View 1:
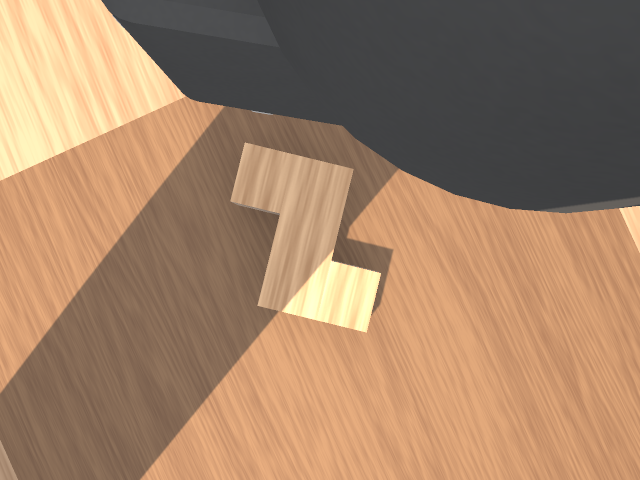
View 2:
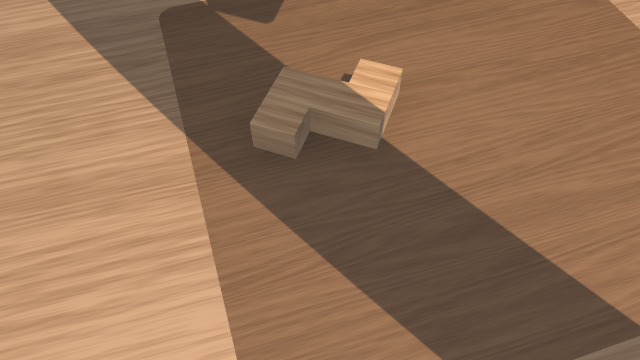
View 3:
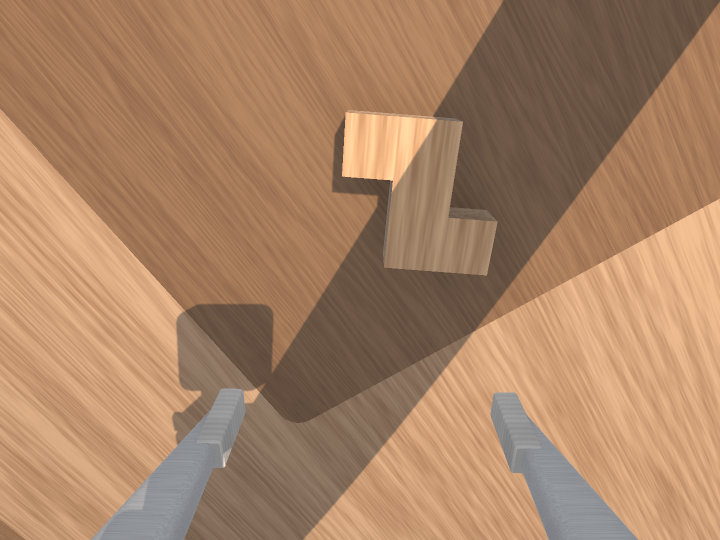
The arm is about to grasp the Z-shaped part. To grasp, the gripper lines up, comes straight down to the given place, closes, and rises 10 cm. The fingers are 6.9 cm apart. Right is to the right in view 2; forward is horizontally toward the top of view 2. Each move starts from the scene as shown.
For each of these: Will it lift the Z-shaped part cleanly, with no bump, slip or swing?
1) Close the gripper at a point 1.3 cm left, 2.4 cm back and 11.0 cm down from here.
No.
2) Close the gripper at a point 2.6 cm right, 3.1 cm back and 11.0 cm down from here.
Yes.
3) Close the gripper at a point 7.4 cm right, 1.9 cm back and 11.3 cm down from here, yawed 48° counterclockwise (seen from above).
No.
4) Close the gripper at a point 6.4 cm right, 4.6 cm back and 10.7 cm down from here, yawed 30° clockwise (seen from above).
No.
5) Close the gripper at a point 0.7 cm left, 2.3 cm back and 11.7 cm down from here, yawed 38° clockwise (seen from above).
No.
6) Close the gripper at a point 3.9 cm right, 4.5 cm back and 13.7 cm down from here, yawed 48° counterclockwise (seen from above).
No.
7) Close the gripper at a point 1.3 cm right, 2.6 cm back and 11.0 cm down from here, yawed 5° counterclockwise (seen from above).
No.
